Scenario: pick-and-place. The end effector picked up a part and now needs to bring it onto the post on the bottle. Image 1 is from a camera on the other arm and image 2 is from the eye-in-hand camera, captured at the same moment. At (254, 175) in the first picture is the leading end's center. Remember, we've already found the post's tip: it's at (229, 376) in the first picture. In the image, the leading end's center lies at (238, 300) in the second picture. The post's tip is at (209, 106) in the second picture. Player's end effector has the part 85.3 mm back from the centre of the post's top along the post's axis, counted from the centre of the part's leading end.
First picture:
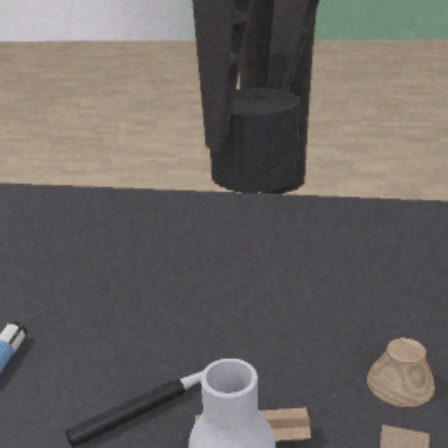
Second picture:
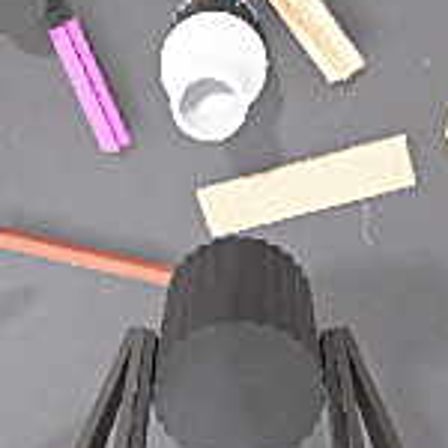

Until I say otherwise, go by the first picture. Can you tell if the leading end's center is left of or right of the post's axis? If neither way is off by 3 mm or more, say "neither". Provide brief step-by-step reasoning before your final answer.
Leading end at (254, 175), post at (229, 376)
Gap along the axis ≈ 85.3 mm
Pushed straight on, it lands at (255, 369)
Its miss has a component of 26.8 px right
Scale that way ≈ 2.44 px/mm
Offset = 26.8 / 2.44 = 11.0 mm
=> Right
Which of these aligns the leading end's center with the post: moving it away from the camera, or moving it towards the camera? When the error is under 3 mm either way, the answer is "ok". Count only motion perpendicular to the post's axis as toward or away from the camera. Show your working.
The first picture: leading end at (254, 175), post at (229, 376)
The second picture: leading end at (238, 300), post at (209, 106)
Let g be the gap along the axis, d the offset away from the first picture's camera, and s the offset to the right in the first picture
s ≈ 11.0 mm
In the first picture it looks 64.8 mm out along the axis: 0.73 g + 0.68 d - 0.02 s = 64.8
In the second picture it looks 36.5 mm out along the axis: 0.36 g - 0.59 d + 0.72 s = 36.5
Solving: g = 85.6 mm, d = 3.8 mm
=> Towards
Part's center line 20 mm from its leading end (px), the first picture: (253, 113)
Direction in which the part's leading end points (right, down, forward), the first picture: [0.04, 0.82, 0.57]
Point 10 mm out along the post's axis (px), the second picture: (207, 118)
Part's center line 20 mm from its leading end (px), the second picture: (238, 377)
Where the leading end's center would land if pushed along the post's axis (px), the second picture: (238, 127)
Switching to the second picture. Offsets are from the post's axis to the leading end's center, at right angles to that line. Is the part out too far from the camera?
Yes
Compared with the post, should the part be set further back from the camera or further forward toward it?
Further forward
